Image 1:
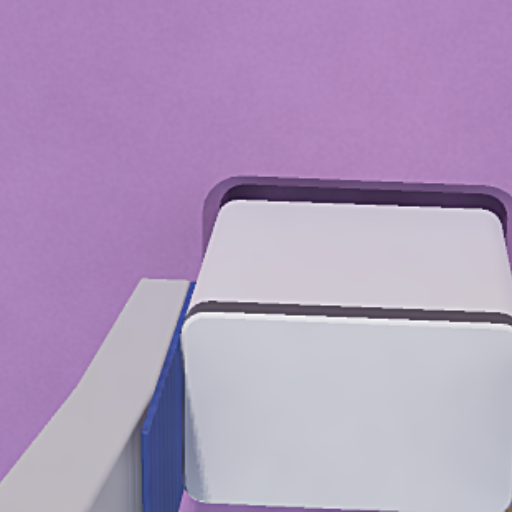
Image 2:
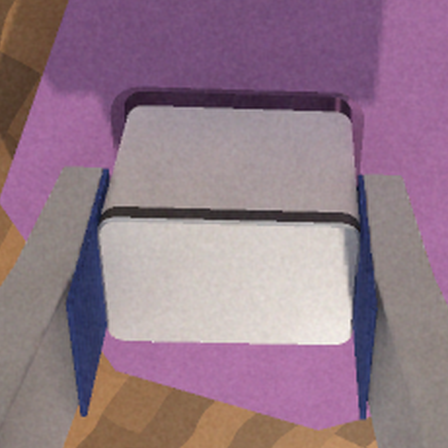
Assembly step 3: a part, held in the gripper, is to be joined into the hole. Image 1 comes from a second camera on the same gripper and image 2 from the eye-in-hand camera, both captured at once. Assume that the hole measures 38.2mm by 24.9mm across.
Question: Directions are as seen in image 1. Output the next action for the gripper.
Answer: It's lined up and straight, so guide it straight in.
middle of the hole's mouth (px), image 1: (360, 281)
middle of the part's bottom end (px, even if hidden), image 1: (357, 286)
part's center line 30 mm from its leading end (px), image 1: (350, 413)
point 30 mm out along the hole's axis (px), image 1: (353, 406)
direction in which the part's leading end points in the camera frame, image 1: [0.03, -0.26, 0.97]
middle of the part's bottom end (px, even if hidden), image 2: (240, 166)
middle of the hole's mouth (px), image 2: (238, 162)
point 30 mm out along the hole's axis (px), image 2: (229, 276)
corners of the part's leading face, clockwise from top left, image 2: (129, 106), (349, 113), (341, 222), (138, 216)
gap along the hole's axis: 1.3 mm
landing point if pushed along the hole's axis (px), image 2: (240, 162)
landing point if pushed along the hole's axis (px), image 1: (357, 281)
